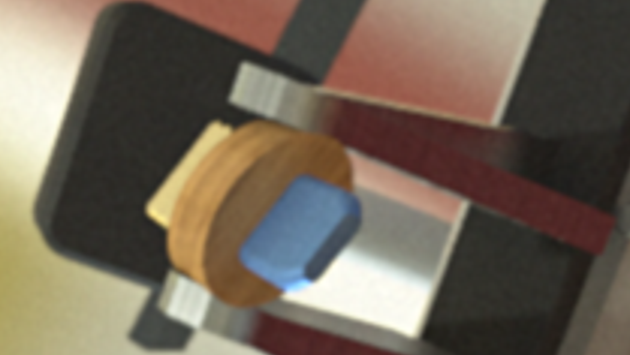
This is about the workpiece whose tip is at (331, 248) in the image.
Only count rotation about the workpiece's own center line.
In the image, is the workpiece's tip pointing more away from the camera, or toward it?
toward

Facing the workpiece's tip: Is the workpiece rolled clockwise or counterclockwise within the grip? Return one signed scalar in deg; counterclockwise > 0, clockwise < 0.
-18.6

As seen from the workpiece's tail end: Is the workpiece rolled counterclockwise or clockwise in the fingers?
counterclockwise

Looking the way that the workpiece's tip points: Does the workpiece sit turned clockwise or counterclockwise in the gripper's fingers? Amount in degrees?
counterclockwise, 18.6°
